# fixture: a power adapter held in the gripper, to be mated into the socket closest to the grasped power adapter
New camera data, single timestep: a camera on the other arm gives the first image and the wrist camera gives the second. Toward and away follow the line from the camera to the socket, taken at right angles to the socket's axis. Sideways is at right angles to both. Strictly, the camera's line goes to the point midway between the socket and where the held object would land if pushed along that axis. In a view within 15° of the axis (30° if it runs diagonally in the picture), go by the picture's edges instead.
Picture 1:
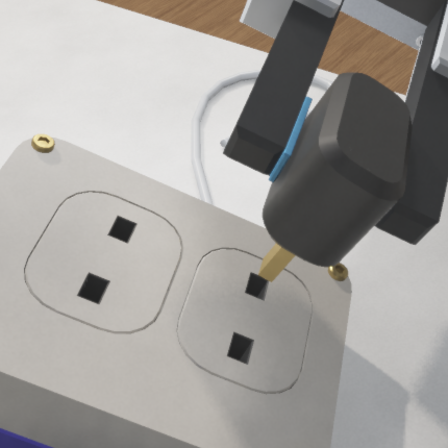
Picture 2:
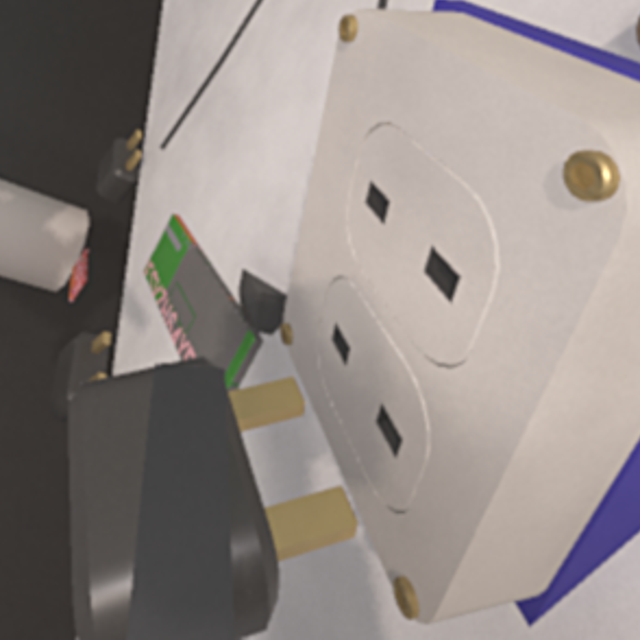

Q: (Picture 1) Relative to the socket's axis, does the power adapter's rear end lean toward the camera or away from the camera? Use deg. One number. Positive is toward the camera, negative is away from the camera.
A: -3
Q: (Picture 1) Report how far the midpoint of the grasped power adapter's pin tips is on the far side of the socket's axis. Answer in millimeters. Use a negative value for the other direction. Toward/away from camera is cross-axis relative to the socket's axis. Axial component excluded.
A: 12.4
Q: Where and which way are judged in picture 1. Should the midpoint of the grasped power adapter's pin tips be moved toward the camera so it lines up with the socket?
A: yes
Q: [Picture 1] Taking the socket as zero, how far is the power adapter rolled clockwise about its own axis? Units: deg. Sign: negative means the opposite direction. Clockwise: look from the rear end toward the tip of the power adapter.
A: 2
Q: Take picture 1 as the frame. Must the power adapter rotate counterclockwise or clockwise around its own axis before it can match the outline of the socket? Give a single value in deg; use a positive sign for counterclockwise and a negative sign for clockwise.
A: 2
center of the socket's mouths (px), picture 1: (249, 315)
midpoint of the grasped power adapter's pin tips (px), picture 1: (275, 243)
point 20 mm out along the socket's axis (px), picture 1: (278, 270)
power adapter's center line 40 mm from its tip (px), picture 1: (361, 141)
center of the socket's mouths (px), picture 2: (362, 383)
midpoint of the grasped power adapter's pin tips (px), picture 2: (322, 447)
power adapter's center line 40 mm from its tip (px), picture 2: (109, 506)
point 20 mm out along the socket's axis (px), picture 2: (276, 395)
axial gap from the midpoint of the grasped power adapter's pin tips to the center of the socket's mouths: 15.7 mm
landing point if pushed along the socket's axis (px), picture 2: (396, 434)
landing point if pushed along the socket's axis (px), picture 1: (253, 278)
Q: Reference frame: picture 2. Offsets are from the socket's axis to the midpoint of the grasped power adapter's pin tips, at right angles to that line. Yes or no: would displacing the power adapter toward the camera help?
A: No
